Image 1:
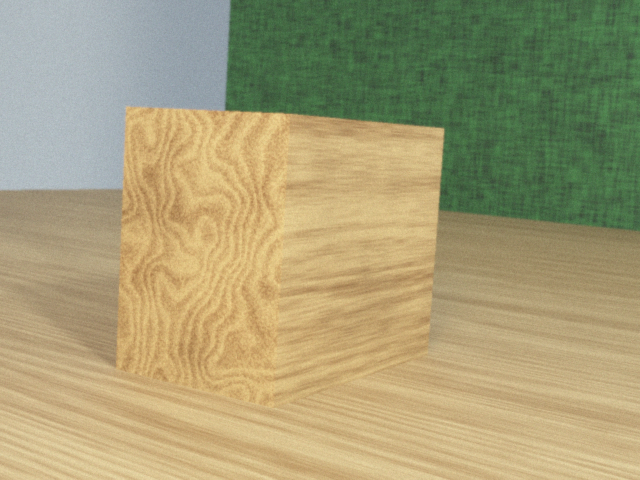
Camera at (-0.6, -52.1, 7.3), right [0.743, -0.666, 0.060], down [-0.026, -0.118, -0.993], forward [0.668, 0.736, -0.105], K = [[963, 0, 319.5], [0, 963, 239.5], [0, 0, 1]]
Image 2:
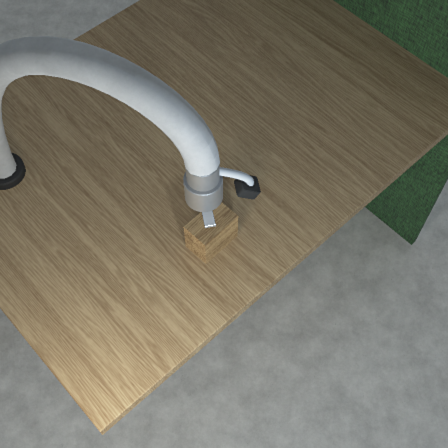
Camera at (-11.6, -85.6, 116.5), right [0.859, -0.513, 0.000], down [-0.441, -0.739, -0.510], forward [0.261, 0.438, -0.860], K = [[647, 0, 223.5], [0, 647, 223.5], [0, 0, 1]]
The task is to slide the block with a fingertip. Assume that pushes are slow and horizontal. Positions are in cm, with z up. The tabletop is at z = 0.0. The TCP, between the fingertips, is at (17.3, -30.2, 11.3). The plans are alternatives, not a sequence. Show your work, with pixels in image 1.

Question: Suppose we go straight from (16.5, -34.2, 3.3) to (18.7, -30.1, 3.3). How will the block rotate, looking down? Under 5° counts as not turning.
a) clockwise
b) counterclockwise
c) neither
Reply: Center of mass: (289, 241)
Path: (341, 295) to (300, 268)
The line of the push goes through the center of mass.
The fingertip meets that side 43° from head-on, so it slides along it, and the force ends up left of the center of mass.
That turns it clockwise.
Answer: a

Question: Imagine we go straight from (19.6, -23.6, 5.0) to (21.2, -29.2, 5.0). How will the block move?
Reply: Center of mass: (289, 241)
Path: (206, 196) to (344, 210)
Looking along the push, its line passes 1.5 cm left of the center of mass.
Pushing on the left turns it clockwise.
Answer: It slides, and turns clockwise by about 35° (seen from above).
